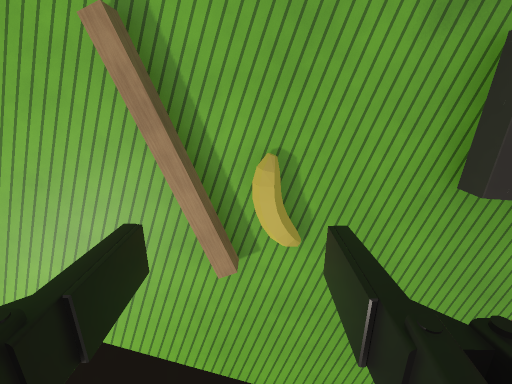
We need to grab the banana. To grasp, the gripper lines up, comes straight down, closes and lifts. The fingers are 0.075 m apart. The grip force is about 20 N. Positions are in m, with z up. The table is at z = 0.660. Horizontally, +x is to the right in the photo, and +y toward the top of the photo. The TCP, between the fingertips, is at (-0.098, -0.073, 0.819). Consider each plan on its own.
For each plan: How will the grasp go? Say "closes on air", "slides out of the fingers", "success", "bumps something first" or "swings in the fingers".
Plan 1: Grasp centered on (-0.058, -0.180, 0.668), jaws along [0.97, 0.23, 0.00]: closes on air
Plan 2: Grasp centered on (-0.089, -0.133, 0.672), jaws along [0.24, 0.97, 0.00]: bumps something first
